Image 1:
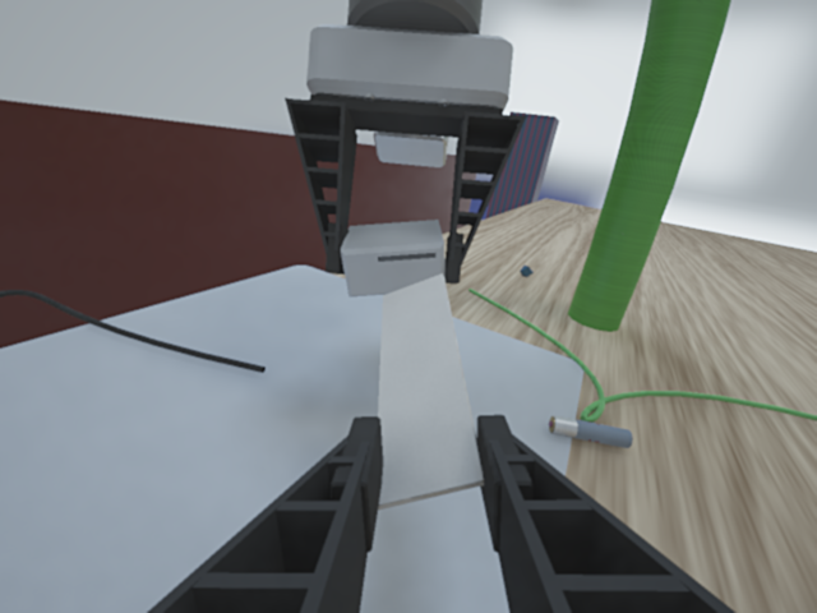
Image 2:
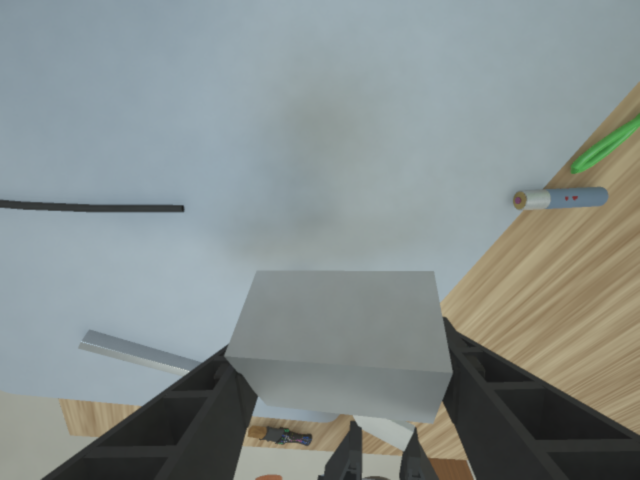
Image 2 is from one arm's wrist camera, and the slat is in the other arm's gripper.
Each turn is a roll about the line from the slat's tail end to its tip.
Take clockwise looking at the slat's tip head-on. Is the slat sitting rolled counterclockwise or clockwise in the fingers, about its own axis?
clockwise
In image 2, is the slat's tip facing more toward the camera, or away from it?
toward
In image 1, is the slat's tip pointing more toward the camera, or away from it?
away
